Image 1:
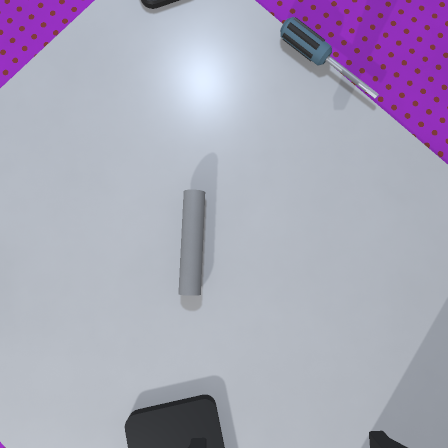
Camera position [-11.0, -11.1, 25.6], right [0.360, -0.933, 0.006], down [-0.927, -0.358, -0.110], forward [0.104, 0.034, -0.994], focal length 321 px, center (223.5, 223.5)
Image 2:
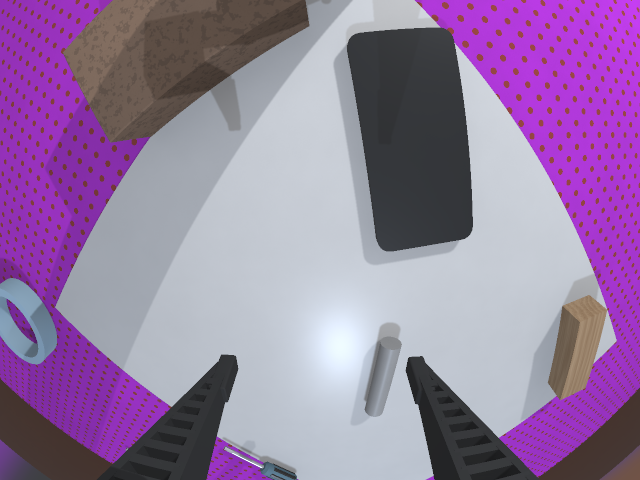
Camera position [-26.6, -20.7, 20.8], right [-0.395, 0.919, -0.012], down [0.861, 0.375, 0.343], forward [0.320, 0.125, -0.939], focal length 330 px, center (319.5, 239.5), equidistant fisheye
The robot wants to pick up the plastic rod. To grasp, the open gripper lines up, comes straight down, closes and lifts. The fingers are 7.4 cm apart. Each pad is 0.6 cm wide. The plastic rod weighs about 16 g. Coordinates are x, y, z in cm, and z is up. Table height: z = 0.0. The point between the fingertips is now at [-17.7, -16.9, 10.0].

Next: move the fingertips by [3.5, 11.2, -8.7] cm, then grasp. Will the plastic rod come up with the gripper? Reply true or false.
false

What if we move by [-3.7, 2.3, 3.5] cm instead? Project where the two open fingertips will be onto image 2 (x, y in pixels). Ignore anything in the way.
[318, 379] and [532, 363]

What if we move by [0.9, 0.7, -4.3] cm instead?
[261, 328] and [393, 329]

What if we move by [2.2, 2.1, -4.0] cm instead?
[276, 353] and [403, 353]

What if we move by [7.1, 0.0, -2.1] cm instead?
[216, 414] and [336, 421]

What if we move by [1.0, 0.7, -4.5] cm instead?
[262, 326] and [392, 327]

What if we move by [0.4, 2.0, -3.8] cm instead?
[285, 333] and [418, 332]

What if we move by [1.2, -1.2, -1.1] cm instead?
[213, 355] and [367, 360]

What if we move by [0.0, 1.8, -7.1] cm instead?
[289, 297] and [406, 297]
